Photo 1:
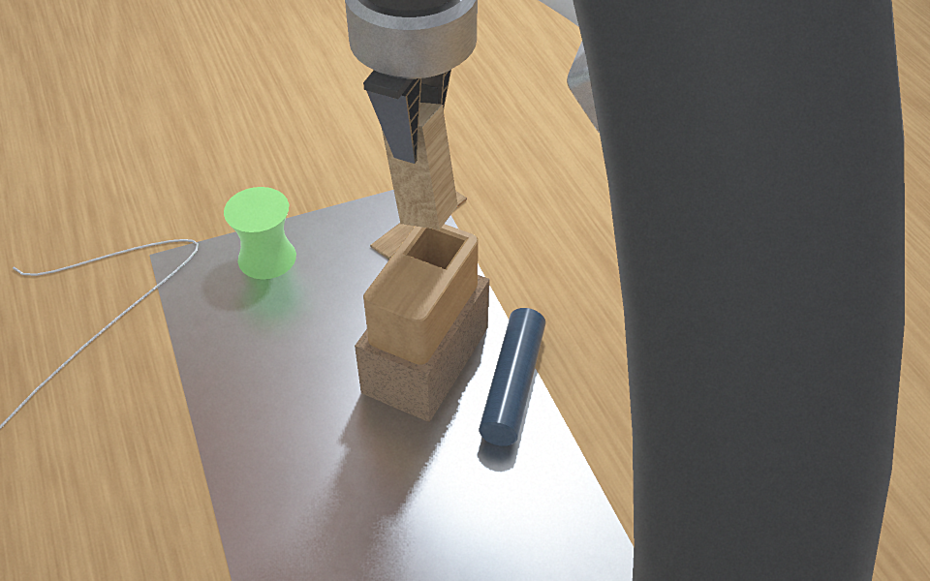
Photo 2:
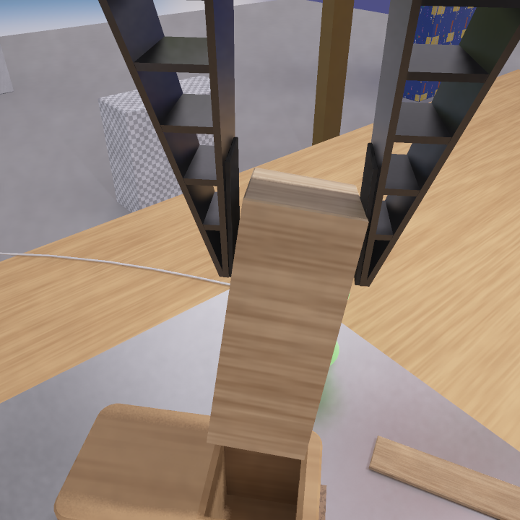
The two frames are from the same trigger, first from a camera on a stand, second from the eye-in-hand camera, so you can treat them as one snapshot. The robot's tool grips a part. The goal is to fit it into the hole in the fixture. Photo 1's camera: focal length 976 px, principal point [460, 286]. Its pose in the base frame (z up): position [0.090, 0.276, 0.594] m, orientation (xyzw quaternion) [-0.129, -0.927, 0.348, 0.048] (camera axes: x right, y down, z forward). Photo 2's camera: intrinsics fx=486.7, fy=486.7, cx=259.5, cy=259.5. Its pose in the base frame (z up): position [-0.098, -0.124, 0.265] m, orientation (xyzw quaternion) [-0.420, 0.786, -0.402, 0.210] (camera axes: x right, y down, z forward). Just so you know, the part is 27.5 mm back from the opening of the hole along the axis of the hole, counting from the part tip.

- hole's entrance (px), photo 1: [435, 245]
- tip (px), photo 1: [429, 215]
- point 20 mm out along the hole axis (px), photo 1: [435, 225]
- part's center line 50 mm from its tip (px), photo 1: [418, 150]
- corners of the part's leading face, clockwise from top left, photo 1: [419, 201], [457, 206], [439, 229], [401, 224]
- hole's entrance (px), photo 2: [256, 476]
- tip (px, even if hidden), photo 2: [259, 417]
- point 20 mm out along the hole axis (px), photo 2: [256, 443]
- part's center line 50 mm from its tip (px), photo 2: [286, 281]
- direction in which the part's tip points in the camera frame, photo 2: [-0.16, 0.89, 0.42]
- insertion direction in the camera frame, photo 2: [-0.01, 0.81, 0.59]
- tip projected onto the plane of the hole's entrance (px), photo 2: [258, 465]
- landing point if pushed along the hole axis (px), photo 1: [430, 243]
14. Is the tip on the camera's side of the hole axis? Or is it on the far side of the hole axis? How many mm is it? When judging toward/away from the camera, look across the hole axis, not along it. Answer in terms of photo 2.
far side, 4.3 mm
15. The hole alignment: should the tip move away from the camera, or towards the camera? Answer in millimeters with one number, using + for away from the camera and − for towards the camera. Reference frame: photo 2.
-4.3
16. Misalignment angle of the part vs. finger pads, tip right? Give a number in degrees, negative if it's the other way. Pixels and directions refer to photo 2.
-7.5
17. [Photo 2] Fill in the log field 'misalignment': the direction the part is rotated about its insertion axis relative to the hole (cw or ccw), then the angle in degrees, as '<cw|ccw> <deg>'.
ccw 3.2
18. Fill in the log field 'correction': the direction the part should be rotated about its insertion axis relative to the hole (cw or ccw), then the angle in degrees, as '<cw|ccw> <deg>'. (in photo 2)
cw 3.2
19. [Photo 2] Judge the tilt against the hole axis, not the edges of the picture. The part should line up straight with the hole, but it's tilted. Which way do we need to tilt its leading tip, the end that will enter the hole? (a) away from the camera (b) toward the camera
a
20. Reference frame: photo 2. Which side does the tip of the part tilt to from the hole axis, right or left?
left
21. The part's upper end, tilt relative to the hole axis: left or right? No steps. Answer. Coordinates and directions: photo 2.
right
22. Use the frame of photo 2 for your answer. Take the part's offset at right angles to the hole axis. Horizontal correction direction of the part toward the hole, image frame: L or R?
L
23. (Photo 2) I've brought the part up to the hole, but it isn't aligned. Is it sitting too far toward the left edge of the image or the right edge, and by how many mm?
The right edge, 0.8 mm
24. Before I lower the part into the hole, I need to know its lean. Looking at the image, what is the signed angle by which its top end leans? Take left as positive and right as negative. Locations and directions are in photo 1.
6.8°
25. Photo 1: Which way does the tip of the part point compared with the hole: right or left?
Right
